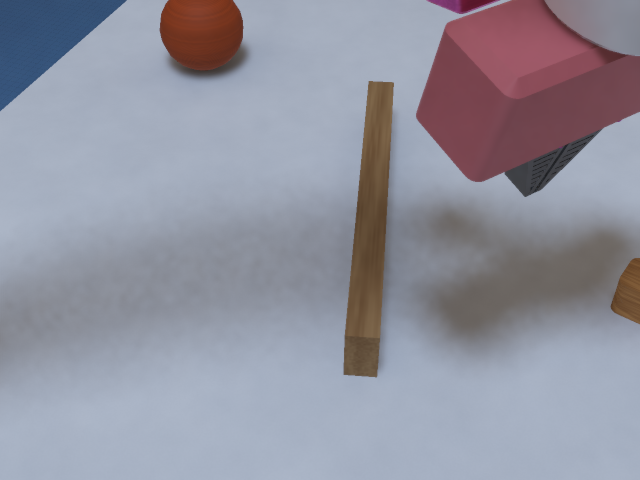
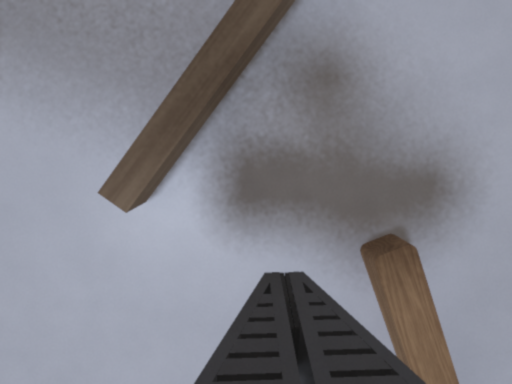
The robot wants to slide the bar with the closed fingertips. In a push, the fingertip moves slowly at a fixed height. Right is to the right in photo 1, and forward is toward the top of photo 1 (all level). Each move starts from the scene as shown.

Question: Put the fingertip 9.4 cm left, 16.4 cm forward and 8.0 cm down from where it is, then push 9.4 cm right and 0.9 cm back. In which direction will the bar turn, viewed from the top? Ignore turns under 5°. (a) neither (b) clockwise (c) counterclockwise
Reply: b

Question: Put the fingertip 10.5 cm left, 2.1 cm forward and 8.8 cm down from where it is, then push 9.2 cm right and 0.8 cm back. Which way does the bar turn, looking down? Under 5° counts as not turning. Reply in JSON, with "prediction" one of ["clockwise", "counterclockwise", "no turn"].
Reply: {"prediction": "counterclockwise"}
